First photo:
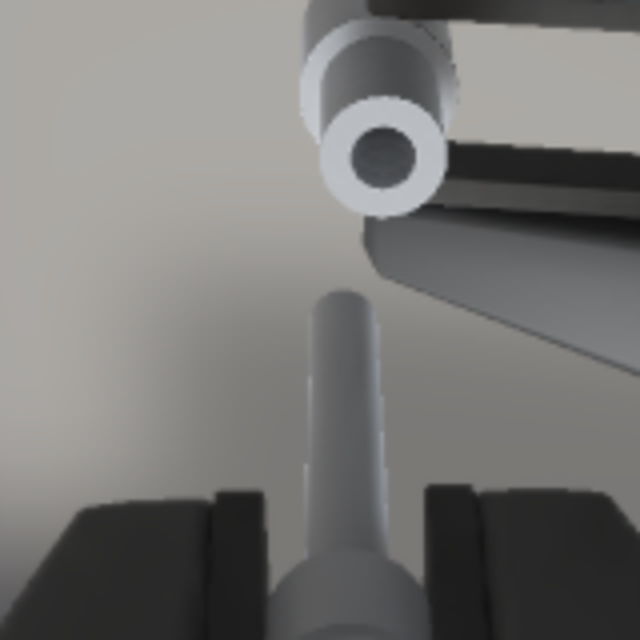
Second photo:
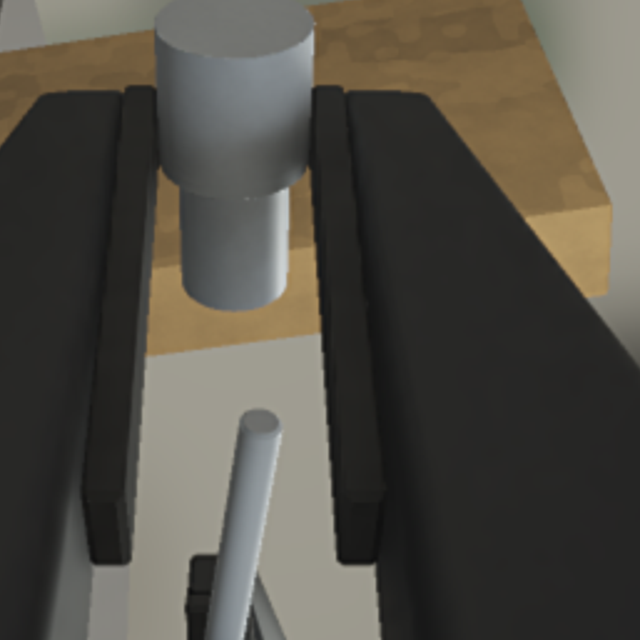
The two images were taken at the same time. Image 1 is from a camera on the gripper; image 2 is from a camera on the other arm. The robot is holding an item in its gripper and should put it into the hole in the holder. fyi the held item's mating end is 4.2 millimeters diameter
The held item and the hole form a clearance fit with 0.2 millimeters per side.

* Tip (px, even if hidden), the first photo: [343, 319]
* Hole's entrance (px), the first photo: [383, 158]
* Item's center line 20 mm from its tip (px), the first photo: [345, 450]
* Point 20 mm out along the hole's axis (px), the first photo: [392, 286]
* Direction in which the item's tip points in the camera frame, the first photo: [-0.02, -0.50, 0.87]
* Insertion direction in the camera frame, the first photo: [-0.02, -0.59, 0.80]
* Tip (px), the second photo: [261, 421]
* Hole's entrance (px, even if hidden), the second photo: [234, 278]
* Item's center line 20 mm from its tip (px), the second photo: [237, 560]
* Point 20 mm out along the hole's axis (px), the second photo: [234, 448]
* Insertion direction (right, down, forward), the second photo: [0.00, -0.84, -0.55]
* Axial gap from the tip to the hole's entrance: 19.4 mm
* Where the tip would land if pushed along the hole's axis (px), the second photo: [264, 257]
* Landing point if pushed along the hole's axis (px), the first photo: [340, 192]
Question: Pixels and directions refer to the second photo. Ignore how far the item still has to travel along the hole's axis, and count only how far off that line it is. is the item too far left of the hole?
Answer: no
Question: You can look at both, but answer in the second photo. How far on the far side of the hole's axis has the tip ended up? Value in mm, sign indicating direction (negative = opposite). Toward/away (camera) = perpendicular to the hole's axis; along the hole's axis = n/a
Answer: 3.0
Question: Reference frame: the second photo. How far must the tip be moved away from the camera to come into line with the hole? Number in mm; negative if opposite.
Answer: -3.0
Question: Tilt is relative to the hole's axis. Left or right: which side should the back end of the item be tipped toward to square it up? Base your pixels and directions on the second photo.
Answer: Right
